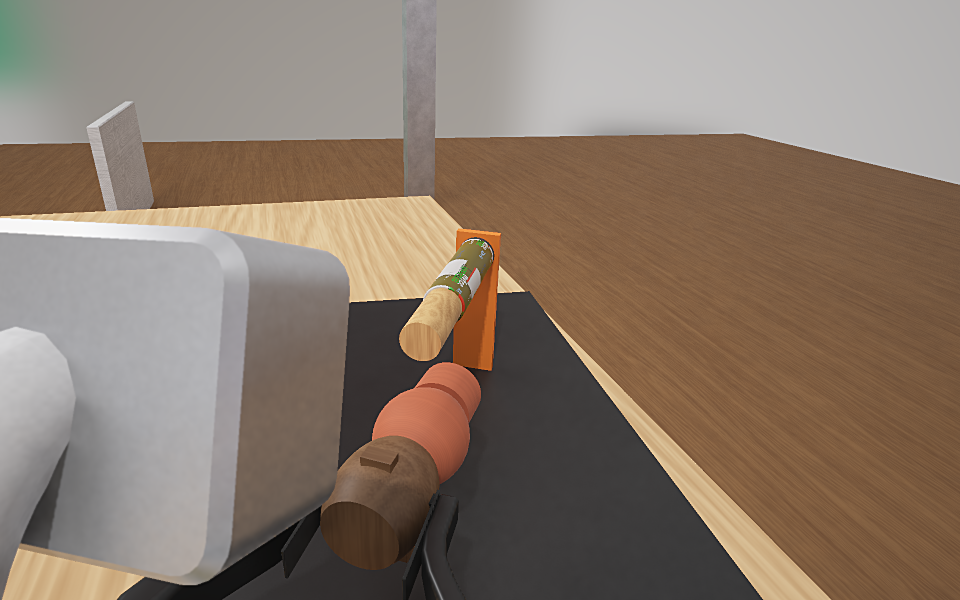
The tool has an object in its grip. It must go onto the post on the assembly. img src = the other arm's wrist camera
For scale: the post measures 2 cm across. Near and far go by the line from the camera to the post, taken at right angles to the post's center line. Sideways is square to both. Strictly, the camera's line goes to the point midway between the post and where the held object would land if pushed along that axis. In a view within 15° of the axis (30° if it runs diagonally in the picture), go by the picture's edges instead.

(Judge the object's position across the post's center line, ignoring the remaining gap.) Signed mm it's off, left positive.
-23.3 mm

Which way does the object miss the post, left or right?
right

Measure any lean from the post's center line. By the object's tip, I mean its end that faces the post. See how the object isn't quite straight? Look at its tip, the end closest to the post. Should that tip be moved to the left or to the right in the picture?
Left

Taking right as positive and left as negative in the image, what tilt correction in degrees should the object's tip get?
-4.3°

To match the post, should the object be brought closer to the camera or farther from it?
Closer

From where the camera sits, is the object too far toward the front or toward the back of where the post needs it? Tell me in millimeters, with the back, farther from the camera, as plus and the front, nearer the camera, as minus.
+11.8 mm
